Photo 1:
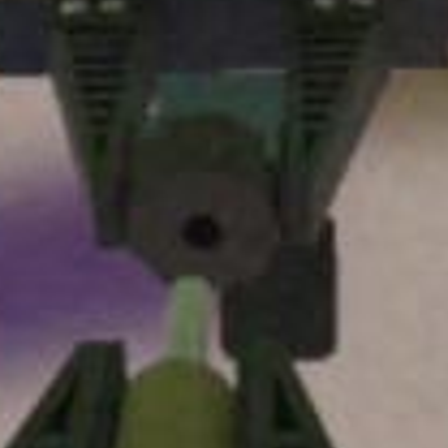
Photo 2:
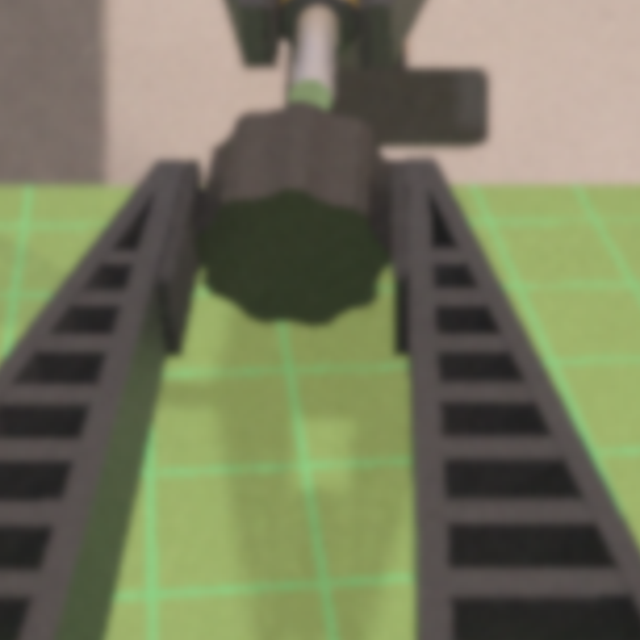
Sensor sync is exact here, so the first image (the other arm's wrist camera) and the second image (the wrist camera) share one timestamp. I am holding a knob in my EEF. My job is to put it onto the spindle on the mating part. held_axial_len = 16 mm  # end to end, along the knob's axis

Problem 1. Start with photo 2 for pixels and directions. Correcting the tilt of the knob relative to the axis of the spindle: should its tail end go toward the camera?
Yes

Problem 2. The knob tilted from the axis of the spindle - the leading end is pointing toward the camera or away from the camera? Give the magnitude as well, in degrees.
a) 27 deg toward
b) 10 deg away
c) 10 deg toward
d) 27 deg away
c

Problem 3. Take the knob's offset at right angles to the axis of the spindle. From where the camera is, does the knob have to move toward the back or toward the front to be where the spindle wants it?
back

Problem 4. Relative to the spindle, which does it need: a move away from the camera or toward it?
away

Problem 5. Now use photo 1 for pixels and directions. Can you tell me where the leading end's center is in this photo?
(202, 232)

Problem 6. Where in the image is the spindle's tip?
(191, 297)

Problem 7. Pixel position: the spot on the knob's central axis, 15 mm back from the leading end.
(203, 177)

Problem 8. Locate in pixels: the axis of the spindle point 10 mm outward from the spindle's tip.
(194, 262)

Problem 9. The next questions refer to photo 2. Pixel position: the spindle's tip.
(310, 97)

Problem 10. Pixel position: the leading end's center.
(302, 171)

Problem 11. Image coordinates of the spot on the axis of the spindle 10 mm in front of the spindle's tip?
(306, 132)

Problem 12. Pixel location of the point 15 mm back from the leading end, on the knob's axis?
(292, 254)

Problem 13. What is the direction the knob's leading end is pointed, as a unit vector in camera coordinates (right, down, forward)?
[0.03, -0.67, 0.74]

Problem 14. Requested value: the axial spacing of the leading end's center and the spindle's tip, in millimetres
24.8 mm

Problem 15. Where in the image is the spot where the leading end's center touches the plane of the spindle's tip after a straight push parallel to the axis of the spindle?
(312, 82)

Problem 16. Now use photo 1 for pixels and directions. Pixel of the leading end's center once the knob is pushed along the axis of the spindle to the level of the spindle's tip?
(194, 314)
